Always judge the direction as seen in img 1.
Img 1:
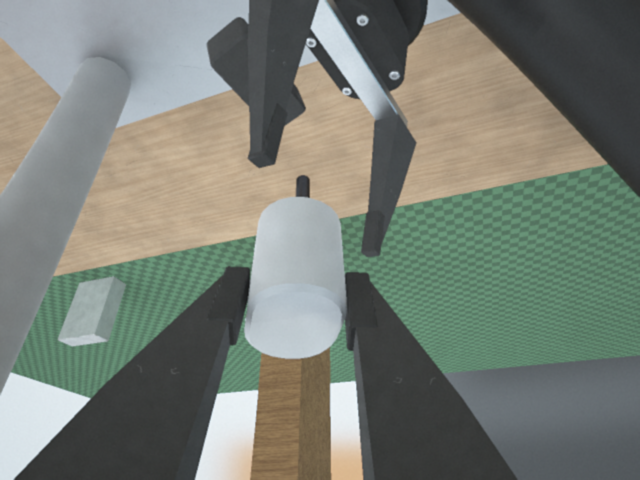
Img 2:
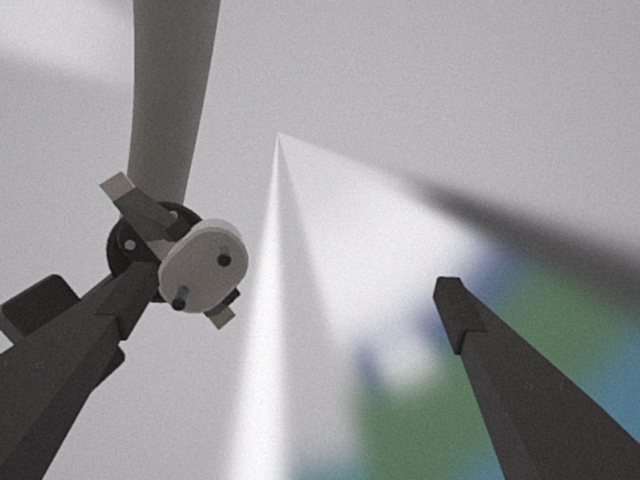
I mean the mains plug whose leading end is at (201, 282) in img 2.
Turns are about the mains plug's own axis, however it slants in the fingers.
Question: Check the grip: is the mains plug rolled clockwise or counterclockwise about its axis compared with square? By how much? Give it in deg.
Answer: clockwise, 9°
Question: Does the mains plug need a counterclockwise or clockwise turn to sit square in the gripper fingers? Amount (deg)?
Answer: counterclockwise, 9°
